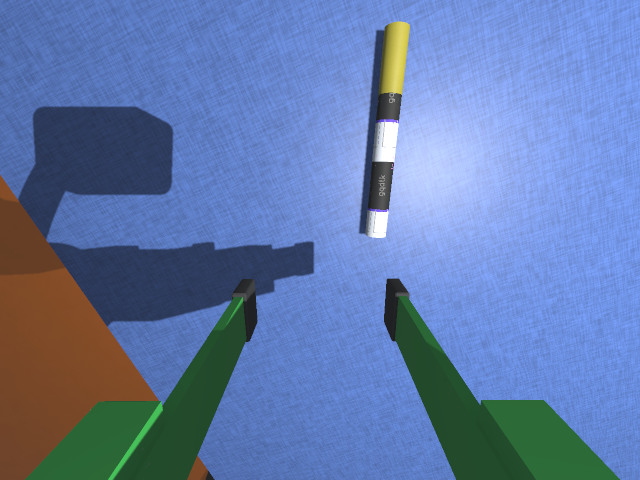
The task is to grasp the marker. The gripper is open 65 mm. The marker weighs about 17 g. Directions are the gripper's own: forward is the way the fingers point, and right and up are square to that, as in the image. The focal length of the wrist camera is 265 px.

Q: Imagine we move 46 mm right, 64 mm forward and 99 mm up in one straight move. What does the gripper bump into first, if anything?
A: Nothing

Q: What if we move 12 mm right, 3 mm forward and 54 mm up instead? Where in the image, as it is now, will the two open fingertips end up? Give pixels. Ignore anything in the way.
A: (275, 191) and (416, 191)

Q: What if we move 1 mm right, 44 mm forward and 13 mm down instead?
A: (273, 286) and (369, 286)

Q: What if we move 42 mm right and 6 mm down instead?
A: (338, 311) and (465, 310)

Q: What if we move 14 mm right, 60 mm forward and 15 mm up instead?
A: (293, 241) and (385, 240)

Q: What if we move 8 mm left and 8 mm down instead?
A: (241, 314) and (367, 314)

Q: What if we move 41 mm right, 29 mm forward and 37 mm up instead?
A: (334, 218) and (447, 217)

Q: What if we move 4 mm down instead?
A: (256, 307) and (384, 307)

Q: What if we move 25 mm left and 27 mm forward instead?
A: (225, 279) and (333, 279)
